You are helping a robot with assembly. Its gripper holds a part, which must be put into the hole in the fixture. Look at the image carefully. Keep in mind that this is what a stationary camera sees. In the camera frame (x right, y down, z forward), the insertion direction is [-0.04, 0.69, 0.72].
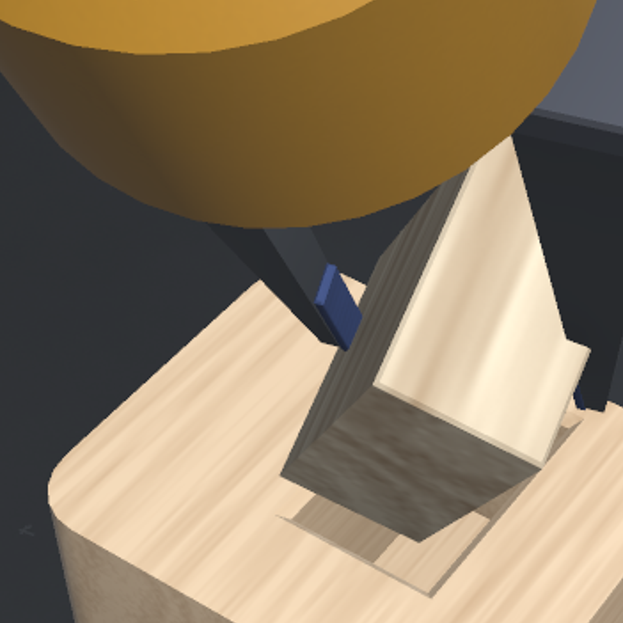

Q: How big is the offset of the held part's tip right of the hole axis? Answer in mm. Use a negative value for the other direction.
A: -5.9

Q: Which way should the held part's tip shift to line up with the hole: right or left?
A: Right

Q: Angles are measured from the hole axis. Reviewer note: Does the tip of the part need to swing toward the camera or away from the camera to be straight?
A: The tip needs to swing 29.9° toward the camera.

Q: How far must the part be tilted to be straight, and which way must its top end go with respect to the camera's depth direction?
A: 29.9 degrees, top end away from the camera

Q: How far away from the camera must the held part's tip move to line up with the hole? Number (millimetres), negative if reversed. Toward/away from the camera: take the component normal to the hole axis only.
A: -1.5

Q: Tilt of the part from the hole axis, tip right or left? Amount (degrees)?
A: 15.1 degrees left

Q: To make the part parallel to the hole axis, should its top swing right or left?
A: Left

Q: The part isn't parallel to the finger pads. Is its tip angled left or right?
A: Left

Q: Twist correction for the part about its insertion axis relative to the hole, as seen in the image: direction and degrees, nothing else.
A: clockwise 15.3°

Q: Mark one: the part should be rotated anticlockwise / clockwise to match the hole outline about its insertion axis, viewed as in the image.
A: clockwise

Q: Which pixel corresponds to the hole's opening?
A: [433, 465]

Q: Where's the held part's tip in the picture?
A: [398, 399]

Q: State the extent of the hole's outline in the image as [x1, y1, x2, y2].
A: [290, 357, 568, 585]

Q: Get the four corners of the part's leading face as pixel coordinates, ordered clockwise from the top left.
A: [380, 263], [506, 327], [416, 538], [283, 475]

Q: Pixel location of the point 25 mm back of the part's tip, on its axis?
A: [438, 362]

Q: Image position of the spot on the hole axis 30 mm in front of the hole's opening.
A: [434, 341]

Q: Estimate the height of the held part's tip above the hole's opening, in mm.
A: 14.9

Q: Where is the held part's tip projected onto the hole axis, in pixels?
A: [433, 405]

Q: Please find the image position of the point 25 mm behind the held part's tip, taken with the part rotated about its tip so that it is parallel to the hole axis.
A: [396, 289]

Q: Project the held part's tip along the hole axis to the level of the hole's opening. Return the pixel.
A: [398, 458]
